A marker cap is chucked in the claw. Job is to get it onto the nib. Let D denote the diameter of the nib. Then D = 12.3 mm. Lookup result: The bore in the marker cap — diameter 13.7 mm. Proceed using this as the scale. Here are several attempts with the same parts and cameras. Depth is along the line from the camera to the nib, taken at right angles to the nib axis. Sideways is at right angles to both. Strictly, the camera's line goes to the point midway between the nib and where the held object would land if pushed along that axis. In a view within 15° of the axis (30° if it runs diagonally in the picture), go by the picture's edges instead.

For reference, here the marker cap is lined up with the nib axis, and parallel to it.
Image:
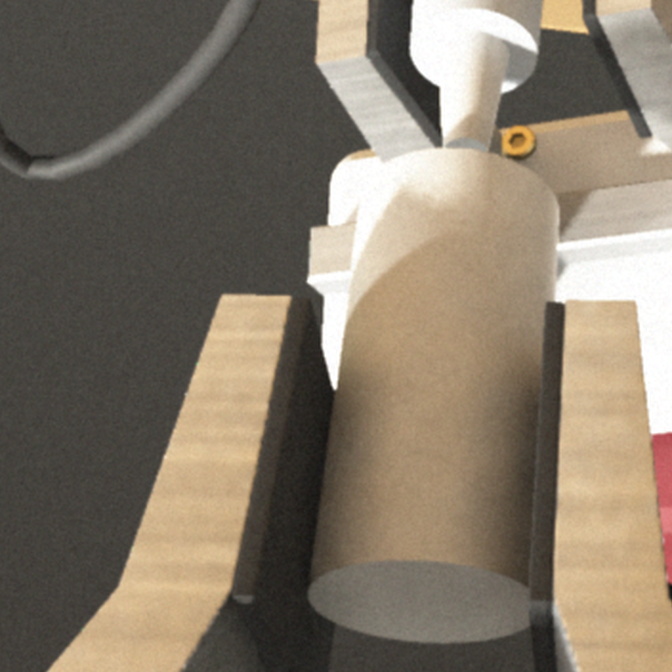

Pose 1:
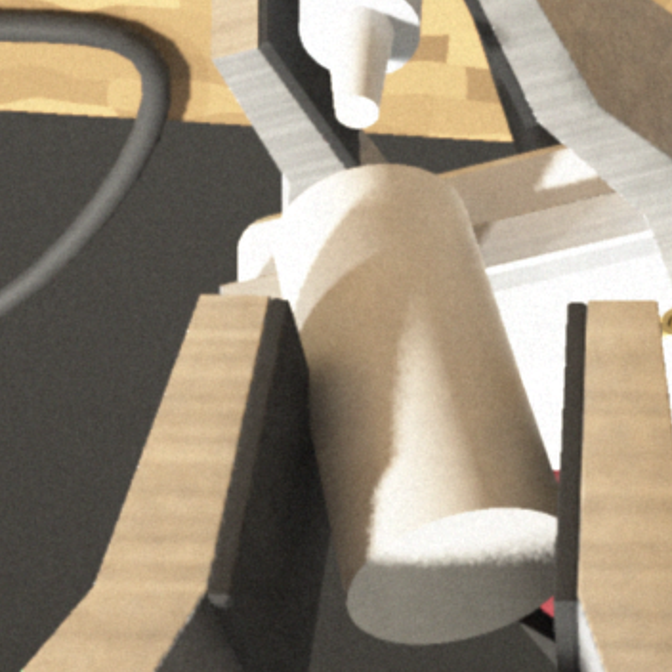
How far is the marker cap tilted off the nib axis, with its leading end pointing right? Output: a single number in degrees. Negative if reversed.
-11.8

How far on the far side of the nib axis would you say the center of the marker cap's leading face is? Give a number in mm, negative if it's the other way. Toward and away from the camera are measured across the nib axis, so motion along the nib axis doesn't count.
+0.8

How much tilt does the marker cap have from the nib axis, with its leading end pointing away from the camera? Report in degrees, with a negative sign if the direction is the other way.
+3.7
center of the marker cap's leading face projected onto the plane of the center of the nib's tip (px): [375, 120]
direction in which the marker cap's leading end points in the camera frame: [-0.28, -0.72, 0.63]

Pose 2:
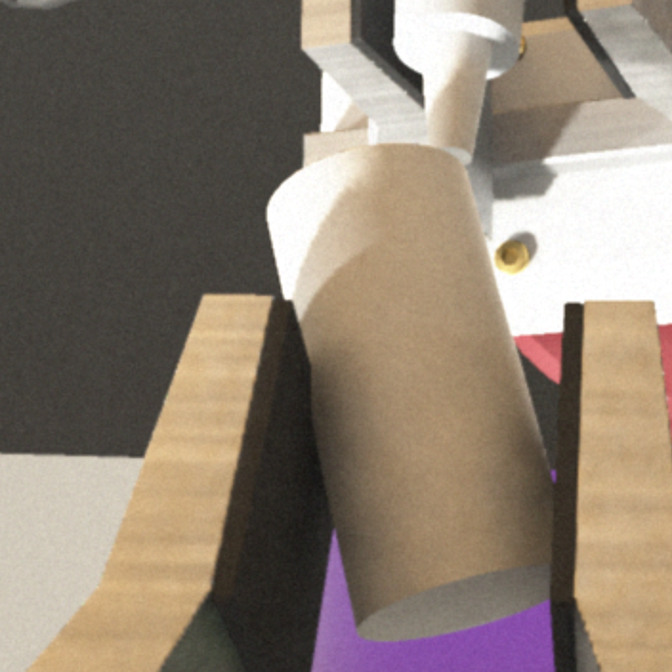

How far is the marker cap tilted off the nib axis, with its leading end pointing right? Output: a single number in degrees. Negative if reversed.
-16.5

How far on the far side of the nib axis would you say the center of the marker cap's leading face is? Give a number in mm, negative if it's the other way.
-5.6

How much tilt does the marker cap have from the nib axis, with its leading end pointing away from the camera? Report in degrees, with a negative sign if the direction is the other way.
+3.7
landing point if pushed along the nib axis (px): [375, 118]
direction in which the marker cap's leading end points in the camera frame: [-0.27, -0.88, 0.38]

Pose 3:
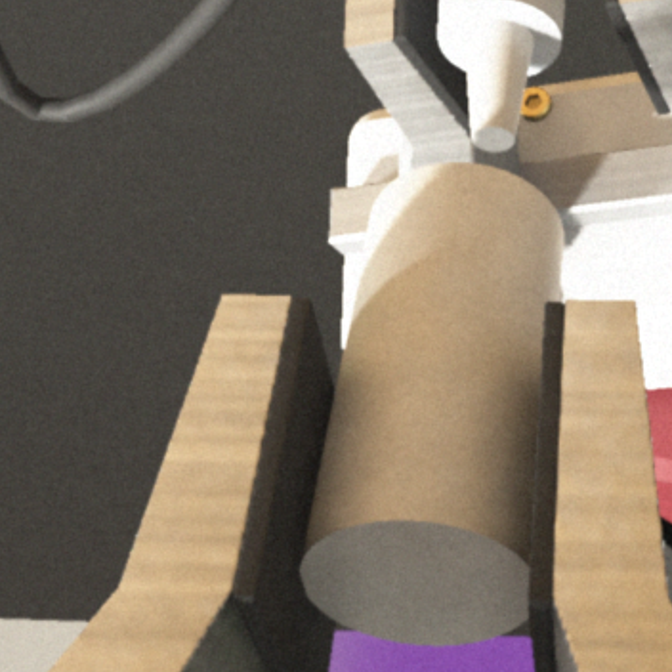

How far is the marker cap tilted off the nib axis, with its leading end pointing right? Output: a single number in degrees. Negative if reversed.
+2.3

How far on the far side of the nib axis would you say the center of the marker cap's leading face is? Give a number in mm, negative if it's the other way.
+0.2

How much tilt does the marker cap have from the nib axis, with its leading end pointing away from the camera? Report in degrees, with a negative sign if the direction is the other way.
+12.9
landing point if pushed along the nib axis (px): [474, 139]
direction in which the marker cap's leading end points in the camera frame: [0.04, -0.74, 0.67]

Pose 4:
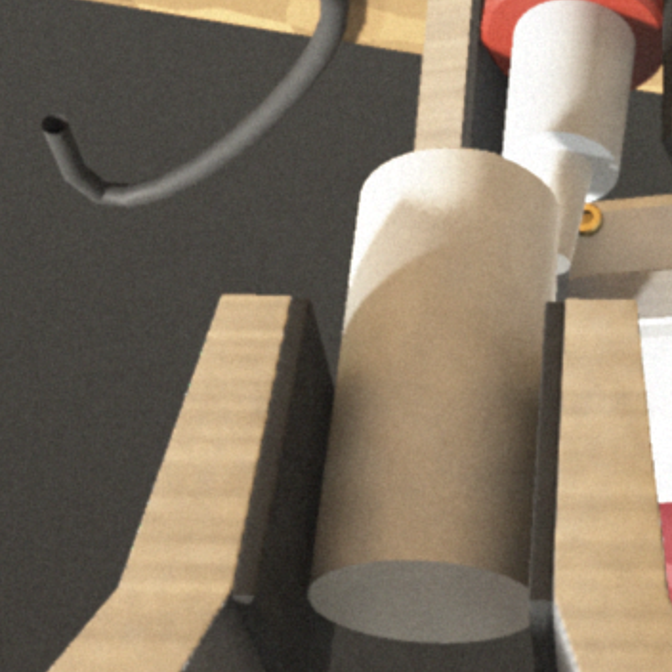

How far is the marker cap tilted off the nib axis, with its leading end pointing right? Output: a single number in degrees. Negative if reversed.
-3.1

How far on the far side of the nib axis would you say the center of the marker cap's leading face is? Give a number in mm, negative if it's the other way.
-12.7

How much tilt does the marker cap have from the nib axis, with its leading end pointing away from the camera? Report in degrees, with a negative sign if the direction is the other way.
-0.4
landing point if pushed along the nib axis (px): [467, 165]
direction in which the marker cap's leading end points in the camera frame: [0.03, -0.85, 0.53]

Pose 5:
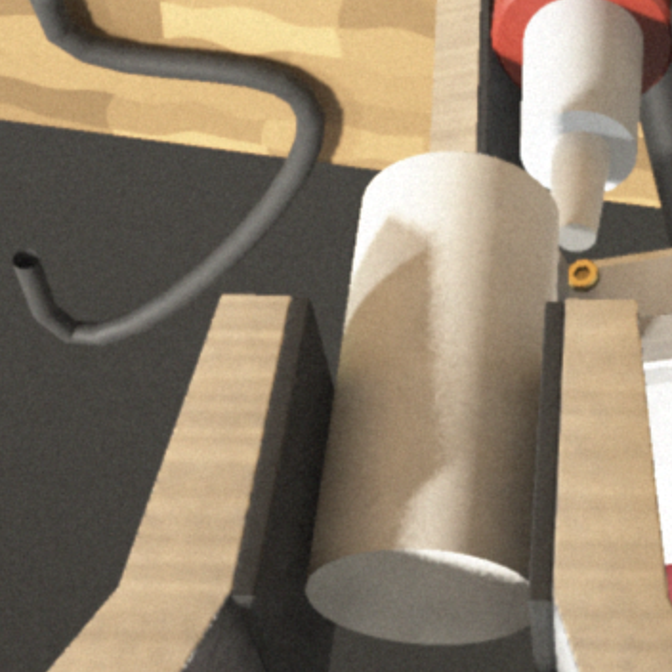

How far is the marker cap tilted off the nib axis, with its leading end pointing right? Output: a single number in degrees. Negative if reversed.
-0.5

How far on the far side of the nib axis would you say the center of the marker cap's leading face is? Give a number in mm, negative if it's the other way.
-9.5

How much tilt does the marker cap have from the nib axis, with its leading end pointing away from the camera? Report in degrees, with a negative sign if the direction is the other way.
-5.3
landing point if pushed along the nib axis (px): [468, 152]
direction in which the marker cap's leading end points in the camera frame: [0.03, -0.82, 0.57]

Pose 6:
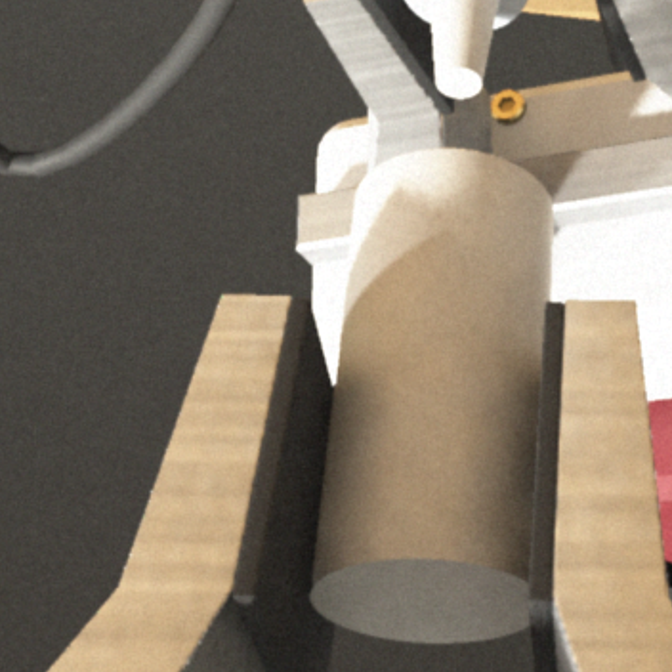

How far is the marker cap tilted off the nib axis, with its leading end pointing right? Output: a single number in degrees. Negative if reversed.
0.0

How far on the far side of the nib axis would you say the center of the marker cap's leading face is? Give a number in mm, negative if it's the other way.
+5.1

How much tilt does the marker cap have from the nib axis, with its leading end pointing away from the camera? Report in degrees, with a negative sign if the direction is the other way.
0.0
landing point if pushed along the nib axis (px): [460, 123]
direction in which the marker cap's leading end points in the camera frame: [0.01, -0.84, 0.54]

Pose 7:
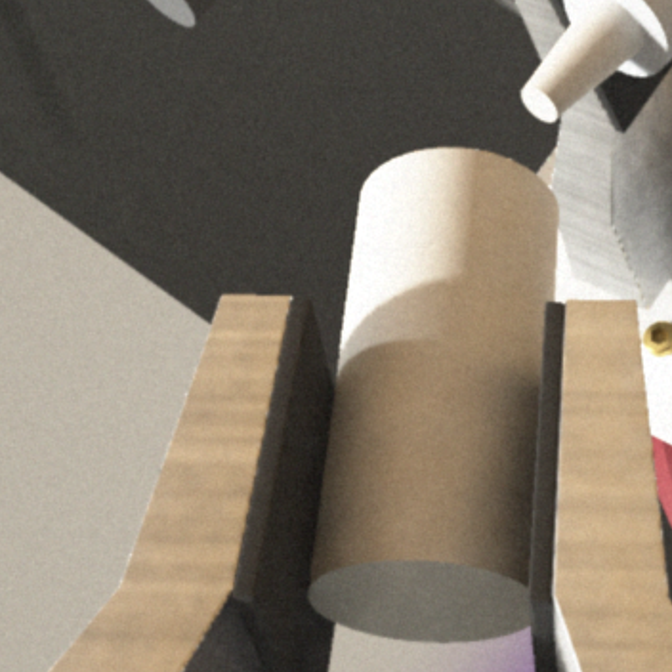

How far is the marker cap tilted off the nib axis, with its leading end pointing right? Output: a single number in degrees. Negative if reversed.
-30.1

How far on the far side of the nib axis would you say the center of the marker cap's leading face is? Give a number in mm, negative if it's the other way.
+1.3

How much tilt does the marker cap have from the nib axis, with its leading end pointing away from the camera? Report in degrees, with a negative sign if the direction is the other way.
+18.7
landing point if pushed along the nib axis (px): [543, 119]
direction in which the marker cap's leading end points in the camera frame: [0.03, -0.85, 0.53]
